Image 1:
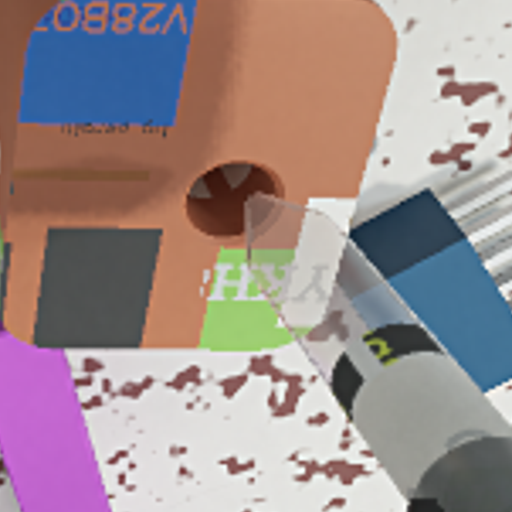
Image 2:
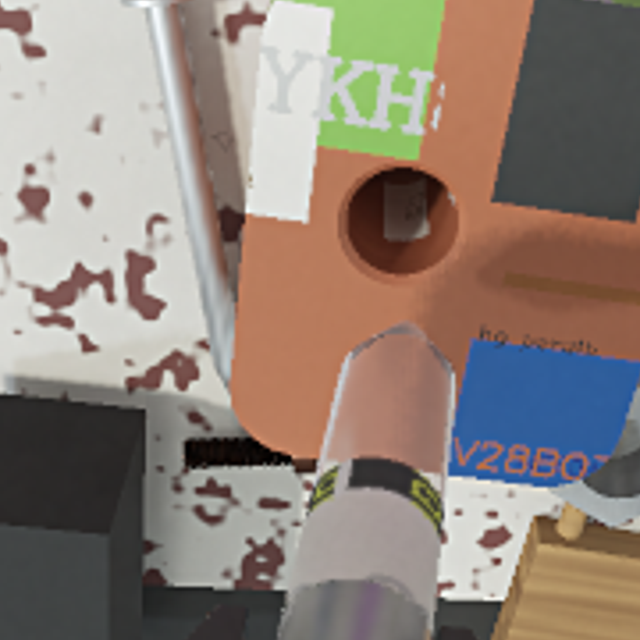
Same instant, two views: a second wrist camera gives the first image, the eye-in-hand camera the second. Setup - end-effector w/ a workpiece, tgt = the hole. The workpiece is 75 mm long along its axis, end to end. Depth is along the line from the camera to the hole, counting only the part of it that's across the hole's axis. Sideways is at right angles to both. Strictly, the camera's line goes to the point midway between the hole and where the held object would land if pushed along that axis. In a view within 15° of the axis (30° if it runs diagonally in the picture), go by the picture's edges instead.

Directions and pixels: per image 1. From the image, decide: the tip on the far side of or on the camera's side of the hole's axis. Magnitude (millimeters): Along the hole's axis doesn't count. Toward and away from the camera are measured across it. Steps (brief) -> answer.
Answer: Image 1: tip at (256, 203), hole at (232, 204)
Image 2: tip at (406, 332), hole at (402, 226)
Let g be the gap along the axis, d the offset away from image 1's camera, and s the offset to the right in image 1
s ≈ 3.3 mm
In image 1 it looks 1.3 mm out along the axis: 0.64 g + 0.77 d - 0.01 s = 1.3
In image 2 it looks 13.0 mm out along the axis: 0.39 g - 0.86 d + 0.34 s = 13.0
Solving: g = 12.1 mm, d = -8.3 mm
So: 8.3 mm to the camera's side
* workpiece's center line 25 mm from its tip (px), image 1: (338, 308)
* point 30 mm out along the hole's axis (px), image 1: (298, 331)
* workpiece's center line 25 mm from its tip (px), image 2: (387, 446)
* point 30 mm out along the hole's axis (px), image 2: (406, 335)
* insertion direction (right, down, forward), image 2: [-0.01, -0.60, 0.80]
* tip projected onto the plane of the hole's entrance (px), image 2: (405, 290)
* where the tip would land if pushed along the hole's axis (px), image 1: (232, 157)
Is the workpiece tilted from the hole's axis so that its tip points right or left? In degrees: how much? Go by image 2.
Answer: 6° right
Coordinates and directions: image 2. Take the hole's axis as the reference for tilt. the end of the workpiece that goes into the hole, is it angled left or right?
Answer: right
